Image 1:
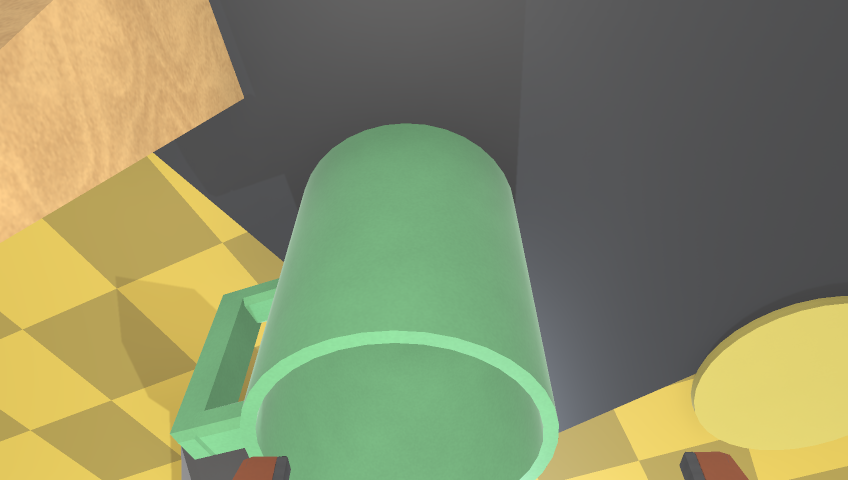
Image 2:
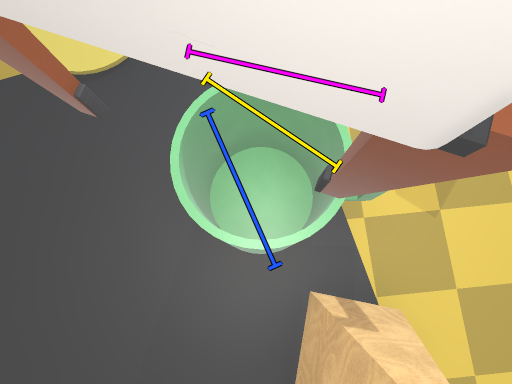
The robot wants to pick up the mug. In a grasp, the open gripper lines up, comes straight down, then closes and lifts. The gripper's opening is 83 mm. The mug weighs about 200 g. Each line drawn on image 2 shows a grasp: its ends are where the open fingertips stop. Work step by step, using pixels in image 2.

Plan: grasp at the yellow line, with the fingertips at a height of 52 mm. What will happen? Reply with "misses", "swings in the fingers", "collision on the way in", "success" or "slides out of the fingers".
Open fingertips: [206, 78] and [337, 166]
Way in: a finger hits the mug at [351, 155].
Answer: collision on the way in
